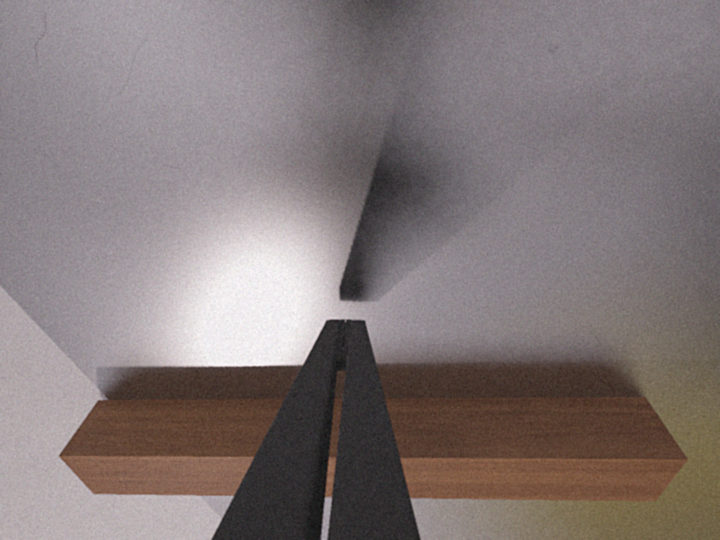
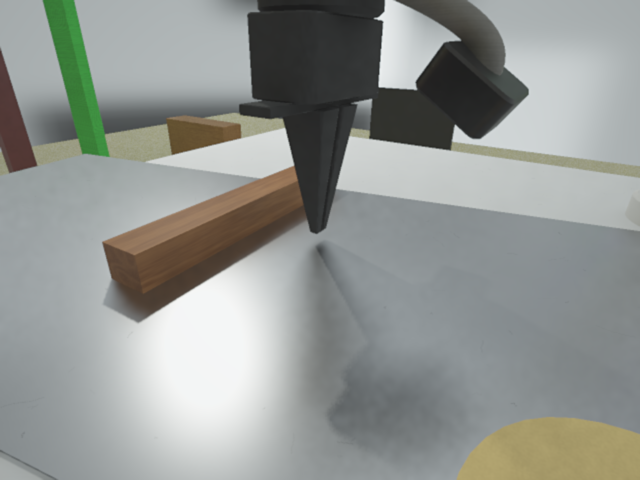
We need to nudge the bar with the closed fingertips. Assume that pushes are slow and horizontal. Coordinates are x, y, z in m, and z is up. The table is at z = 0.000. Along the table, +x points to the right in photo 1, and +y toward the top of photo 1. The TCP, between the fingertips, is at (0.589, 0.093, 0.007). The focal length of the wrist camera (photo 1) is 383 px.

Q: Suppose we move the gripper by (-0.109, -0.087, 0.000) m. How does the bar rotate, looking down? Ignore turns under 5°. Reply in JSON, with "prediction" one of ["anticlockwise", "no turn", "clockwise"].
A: {"prediction": "anticlockwise"}

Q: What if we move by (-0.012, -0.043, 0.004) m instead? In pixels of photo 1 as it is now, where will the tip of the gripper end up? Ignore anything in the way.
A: (316, 412)

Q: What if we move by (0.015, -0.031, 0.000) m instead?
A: (386, 384)

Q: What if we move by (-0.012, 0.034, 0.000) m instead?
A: (300, 234)

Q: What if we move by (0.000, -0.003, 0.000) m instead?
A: (346, 329)

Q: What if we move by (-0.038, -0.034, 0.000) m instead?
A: (250, 385)
